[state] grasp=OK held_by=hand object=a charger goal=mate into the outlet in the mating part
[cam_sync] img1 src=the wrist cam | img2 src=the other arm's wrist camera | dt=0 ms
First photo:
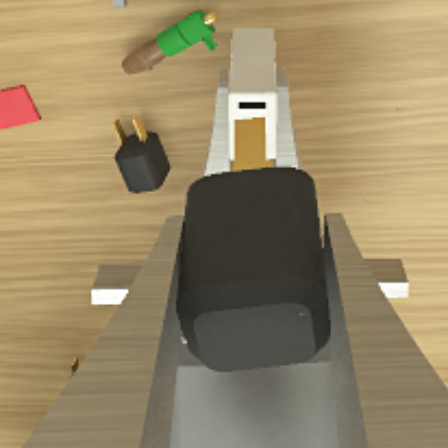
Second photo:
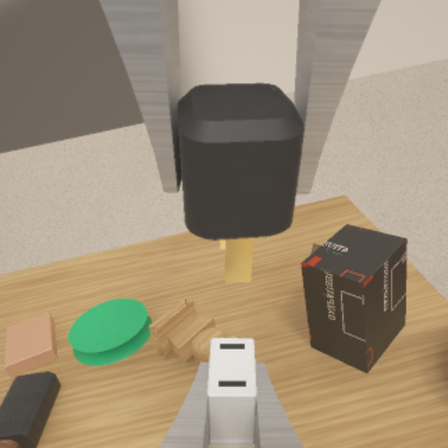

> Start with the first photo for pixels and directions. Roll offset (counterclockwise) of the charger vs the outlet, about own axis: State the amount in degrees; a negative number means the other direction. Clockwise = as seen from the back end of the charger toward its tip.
7
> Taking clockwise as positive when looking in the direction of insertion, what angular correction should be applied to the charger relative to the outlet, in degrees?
7°
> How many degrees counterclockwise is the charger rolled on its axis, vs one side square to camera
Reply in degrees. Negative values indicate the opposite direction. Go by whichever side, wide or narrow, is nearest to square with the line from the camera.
7
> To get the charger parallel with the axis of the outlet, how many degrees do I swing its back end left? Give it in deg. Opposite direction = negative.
1
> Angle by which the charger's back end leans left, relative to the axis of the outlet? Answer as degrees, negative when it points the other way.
-1
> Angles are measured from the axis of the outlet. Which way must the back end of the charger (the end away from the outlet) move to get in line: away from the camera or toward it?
Toward it
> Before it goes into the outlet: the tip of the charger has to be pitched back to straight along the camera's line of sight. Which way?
Away from the lens
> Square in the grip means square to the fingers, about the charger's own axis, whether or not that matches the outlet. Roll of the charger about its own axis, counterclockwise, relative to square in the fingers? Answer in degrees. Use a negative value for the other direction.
7
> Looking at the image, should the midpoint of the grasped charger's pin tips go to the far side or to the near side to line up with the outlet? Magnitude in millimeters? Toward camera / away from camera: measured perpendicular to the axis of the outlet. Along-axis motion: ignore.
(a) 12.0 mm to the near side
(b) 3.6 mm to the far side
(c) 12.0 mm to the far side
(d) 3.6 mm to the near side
c
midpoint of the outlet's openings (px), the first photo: [252, 127]
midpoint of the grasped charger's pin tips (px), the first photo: [253, 141]
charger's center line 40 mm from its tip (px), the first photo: [255, 316]
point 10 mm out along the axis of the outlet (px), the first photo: [252, 151]
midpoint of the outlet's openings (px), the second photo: [232, 364]
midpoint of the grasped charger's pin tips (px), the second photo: [234, 263]
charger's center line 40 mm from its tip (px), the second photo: [238, 119]
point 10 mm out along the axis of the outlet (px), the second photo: [232, 335]
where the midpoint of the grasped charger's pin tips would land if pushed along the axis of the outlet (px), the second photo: [233, 332]
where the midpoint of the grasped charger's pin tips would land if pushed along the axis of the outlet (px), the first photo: [254, 85]
